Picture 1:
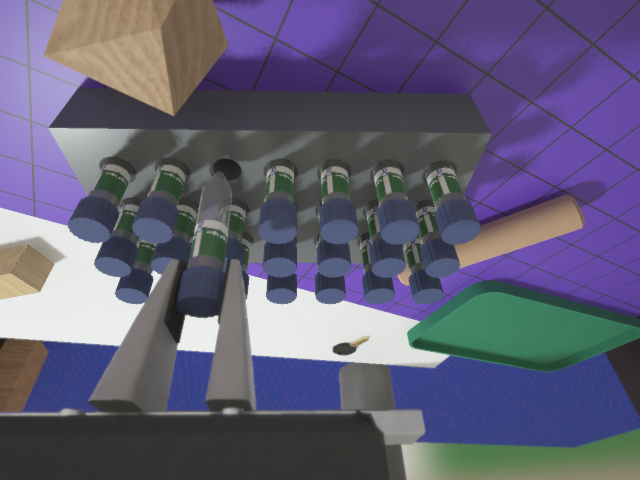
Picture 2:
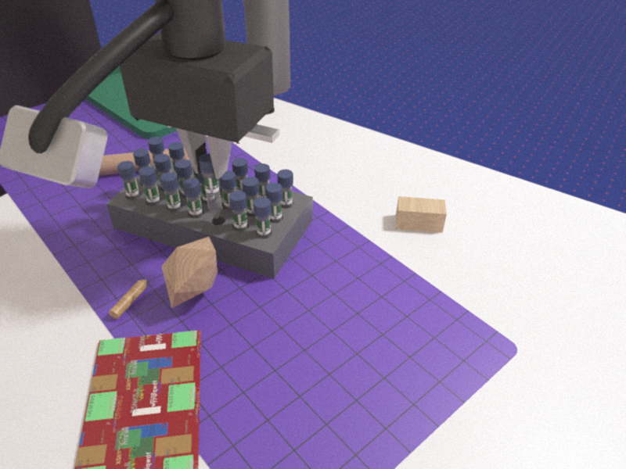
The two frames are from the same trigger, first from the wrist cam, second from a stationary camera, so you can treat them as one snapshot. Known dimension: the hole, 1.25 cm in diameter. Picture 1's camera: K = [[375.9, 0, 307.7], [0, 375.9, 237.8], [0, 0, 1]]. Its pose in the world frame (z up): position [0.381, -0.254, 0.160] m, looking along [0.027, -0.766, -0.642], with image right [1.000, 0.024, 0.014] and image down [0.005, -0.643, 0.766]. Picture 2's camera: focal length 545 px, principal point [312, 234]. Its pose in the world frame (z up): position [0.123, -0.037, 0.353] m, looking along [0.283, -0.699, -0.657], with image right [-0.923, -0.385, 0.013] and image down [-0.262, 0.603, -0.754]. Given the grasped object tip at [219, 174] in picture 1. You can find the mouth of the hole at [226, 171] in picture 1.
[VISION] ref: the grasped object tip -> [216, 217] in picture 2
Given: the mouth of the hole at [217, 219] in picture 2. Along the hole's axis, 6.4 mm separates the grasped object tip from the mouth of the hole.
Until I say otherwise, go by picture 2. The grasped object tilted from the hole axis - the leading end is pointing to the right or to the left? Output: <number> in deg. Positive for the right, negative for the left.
1

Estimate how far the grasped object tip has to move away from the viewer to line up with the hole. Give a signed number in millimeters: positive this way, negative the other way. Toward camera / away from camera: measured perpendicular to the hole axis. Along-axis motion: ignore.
4

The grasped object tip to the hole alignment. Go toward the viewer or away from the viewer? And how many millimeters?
Away, 4 mm

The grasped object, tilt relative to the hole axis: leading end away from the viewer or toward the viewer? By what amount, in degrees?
Toward, 2 degrees
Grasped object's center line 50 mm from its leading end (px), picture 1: [205, 274]
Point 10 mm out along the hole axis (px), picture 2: [216, 211]
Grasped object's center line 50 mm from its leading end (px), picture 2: [209, 170]
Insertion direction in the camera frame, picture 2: [-0.01, 0.75, 0.66]
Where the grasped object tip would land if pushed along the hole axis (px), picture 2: [217, 222]
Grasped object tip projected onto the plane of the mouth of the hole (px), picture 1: [221, 164]

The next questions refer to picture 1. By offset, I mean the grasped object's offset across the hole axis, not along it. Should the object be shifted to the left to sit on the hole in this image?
No

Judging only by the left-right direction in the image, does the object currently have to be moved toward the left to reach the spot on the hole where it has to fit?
No

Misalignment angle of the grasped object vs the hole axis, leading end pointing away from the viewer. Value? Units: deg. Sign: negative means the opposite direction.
-1
